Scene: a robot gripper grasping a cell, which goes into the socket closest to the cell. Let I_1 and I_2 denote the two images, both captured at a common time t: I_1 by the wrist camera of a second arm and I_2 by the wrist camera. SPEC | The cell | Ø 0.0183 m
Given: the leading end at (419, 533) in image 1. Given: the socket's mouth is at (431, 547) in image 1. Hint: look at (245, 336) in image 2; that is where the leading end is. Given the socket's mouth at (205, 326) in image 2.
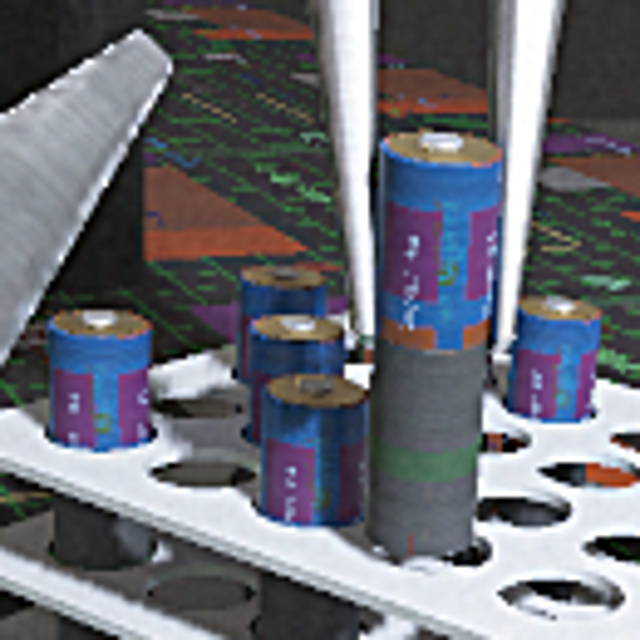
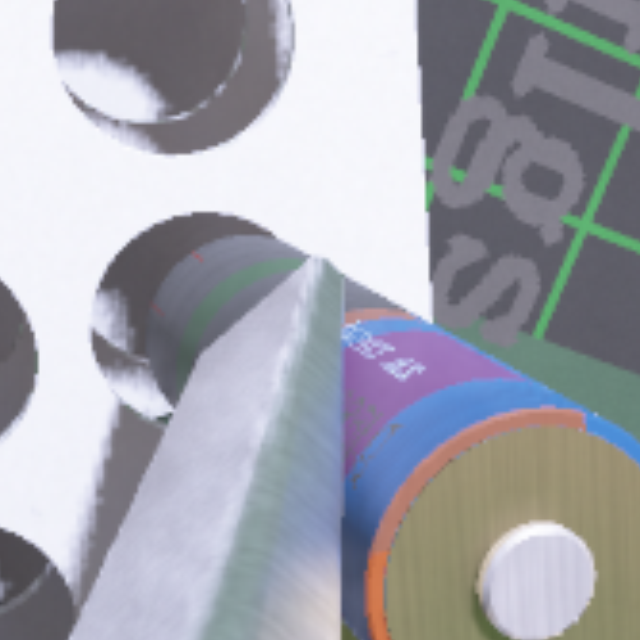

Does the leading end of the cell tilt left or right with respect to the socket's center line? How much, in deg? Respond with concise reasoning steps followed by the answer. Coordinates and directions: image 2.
Leading end at (245, 336)
50 mm back along its center line: (434, 496)
If it were straight, that would be at (380, 541)
The difference has a component of 55.3 px right
At about 15.78 px/mm, that's 55.3 / 15.78 = 3.5 mm
Its rear end leans asin(3.5 / 50) = 4° that way, so its leading end points left
So: 4° left
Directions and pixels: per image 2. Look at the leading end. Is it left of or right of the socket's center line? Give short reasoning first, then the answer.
Leading end at (245, 336), socket at (205, 326)
Gap along the axis ≈ 3.3 mm
Pushed straight in, it lands at (239, 327)
Its miss has a component of 34.0 px right
Scale that way ≈ 10.81 px/mm
Offset = 34.0 / 10.81 = 3.1 mm
So: right
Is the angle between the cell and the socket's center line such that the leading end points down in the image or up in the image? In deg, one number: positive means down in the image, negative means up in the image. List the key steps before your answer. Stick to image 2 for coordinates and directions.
Leading end at (245, 336)
50 mm back along its center line: (434, 496)
If it were straight, that would be at (380, 541)
The difference has a component of 38.9 px up in the image
At about 15.24 px/mm, that's 38.9 / 15.24 = 2.6 mm
Its rear end leans asin(2.6 / 50) = 3° that way, so its leading end points down in the image
So: 3
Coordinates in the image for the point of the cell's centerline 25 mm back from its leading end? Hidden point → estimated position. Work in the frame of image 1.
(427, 395)
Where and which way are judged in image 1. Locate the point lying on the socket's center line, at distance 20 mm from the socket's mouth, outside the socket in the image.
(438, 435)
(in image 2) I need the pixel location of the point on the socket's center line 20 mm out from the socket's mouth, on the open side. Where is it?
(241, 387)
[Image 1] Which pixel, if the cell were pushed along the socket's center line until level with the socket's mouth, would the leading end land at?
(418, 551)
